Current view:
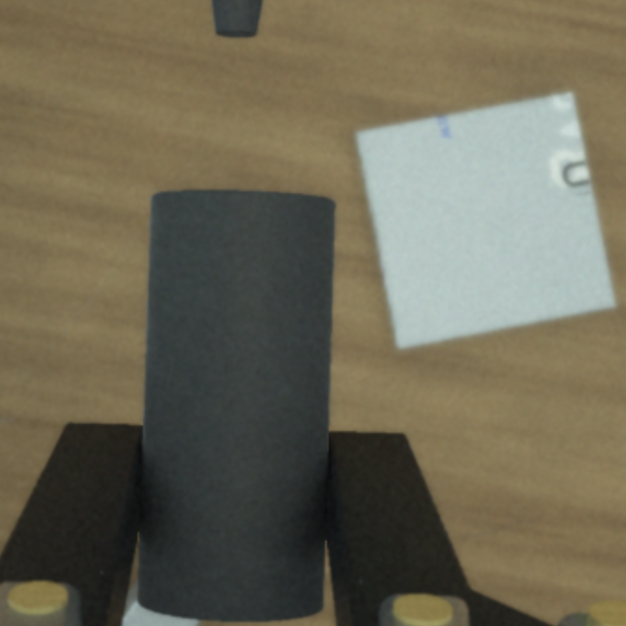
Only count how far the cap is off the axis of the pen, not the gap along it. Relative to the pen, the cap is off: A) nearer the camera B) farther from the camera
A
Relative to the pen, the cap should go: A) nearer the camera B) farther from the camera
B
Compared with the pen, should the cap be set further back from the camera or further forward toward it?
Further back
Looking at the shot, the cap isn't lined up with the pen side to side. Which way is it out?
Right
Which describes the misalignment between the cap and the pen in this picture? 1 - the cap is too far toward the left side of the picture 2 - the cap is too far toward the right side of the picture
2
